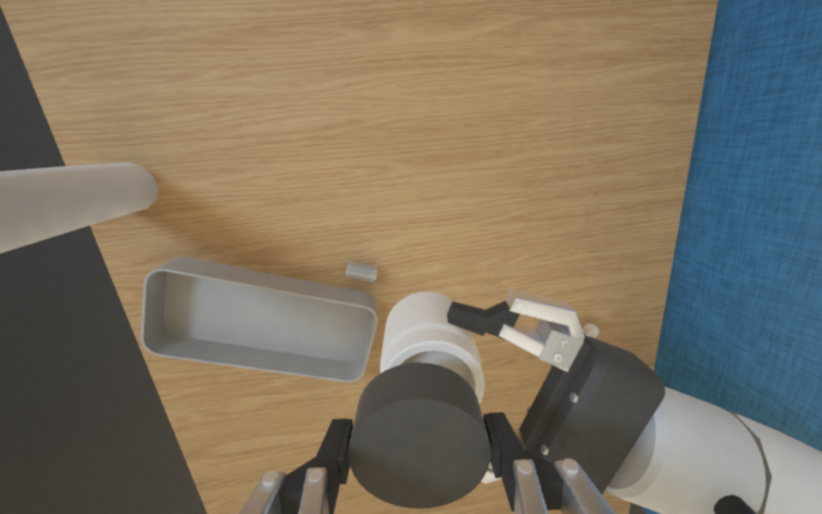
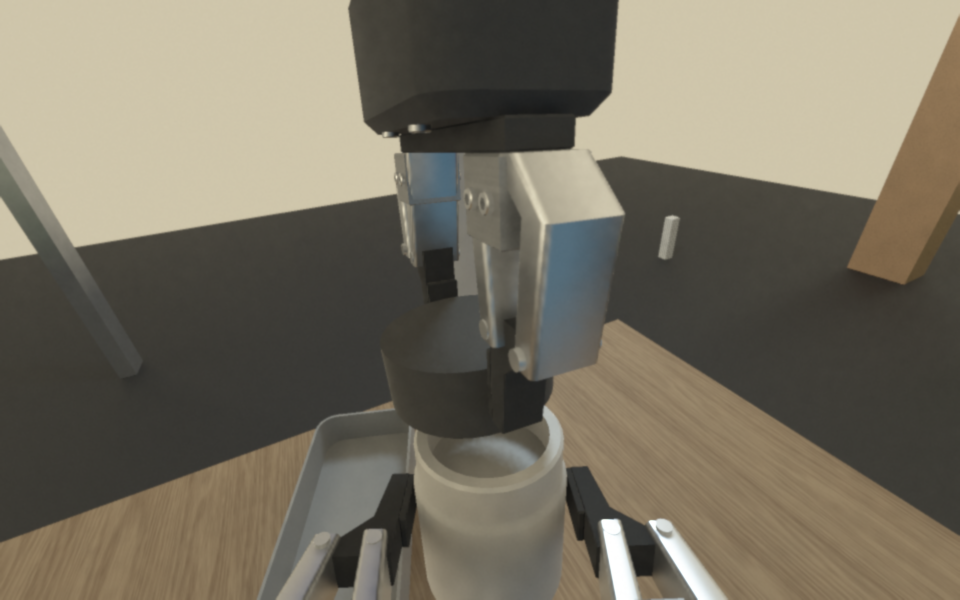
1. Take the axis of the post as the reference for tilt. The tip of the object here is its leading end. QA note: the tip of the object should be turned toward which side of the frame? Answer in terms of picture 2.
Left
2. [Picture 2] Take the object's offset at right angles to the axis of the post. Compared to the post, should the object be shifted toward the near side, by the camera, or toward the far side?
Toward the near side, 6.4 mm.
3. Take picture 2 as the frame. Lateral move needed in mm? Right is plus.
4.5 mm
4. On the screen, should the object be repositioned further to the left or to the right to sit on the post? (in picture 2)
It should be repositioned further to the right.
